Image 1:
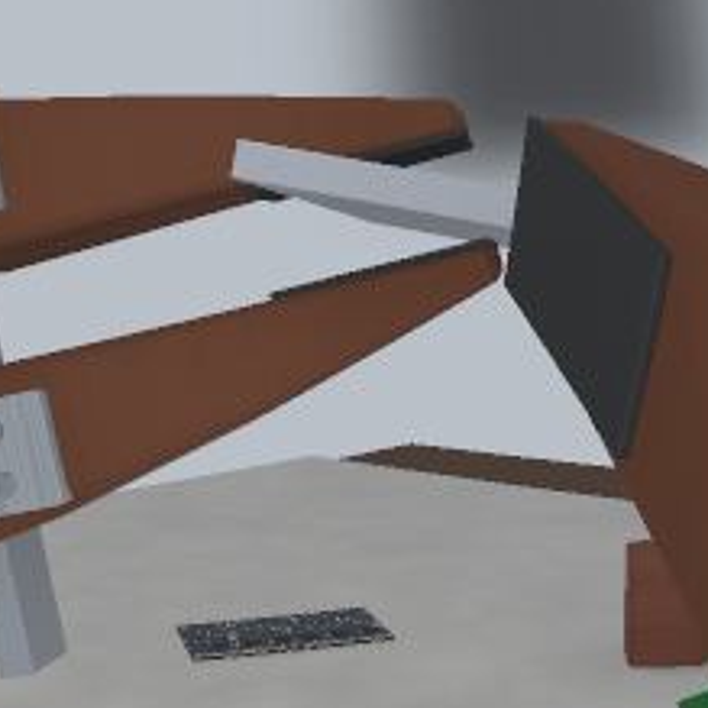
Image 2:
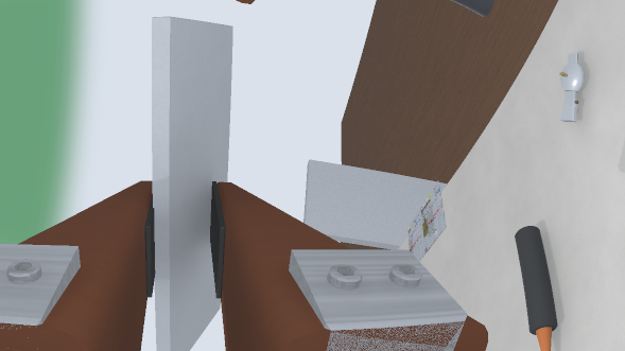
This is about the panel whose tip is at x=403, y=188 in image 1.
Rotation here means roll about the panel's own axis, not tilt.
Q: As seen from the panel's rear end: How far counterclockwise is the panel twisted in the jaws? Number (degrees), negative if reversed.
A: +24.9
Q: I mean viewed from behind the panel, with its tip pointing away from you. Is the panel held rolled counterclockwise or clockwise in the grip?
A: Counterclockwise
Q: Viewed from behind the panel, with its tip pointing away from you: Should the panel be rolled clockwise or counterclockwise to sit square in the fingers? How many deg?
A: Clockwise, 24.9°
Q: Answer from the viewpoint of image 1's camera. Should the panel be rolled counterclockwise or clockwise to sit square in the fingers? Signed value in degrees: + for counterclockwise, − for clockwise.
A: +24.9
